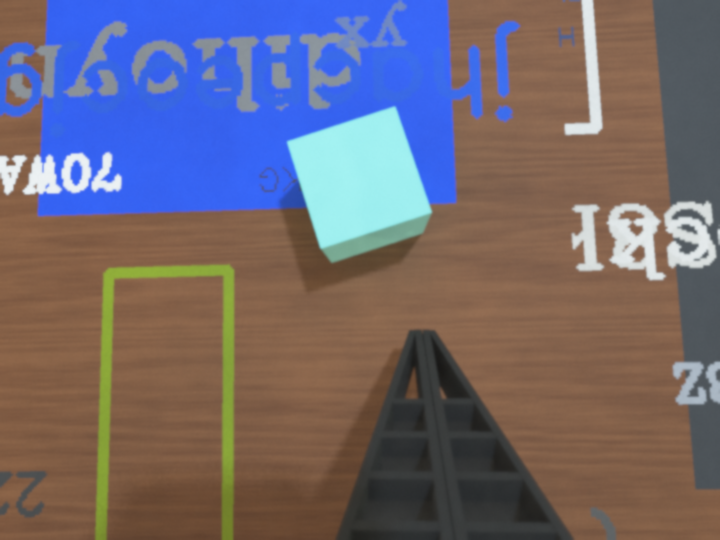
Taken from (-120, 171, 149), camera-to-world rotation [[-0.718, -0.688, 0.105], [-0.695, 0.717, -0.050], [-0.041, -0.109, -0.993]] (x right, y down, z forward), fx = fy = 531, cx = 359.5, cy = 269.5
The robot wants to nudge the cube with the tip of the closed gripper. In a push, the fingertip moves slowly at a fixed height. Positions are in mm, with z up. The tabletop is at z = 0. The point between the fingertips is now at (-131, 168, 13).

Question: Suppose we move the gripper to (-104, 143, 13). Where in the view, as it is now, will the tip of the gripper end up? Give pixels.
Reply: (411, 206)

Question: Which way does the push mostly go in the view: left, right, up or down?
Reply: up

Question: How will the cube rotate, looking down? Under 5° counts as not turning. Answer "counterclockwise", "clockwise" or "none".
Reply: counterclockwise

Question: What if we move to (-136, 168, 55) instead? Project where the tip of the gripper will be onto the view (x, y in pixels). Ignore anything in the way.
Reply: (460, 375)

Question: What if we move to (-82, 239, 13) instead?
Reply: (88, 417)

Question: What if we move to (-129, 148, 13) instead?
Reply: (471, 286)
